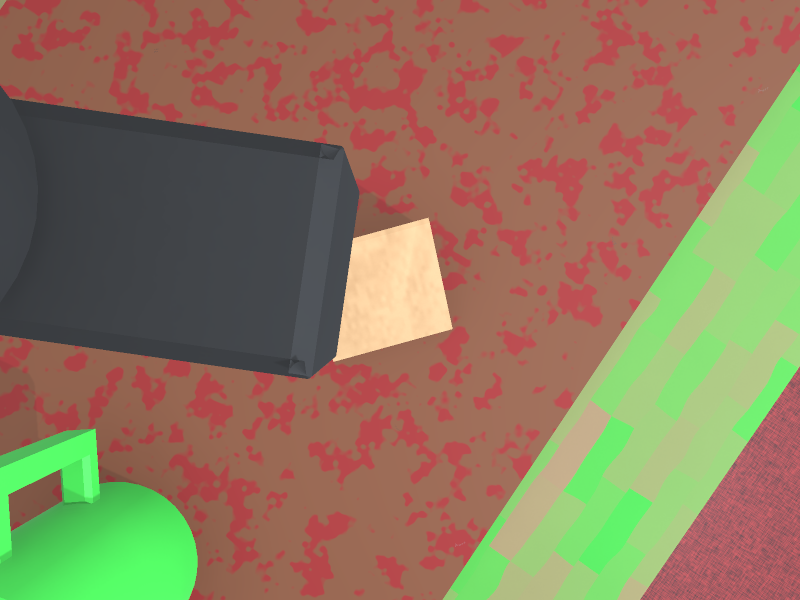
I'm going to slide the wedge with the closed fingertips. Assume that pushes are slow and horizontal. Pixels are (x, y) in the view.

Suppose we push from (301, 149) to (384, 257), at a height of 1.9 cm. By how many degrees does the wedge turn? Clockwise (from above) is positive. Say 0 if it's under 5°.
23
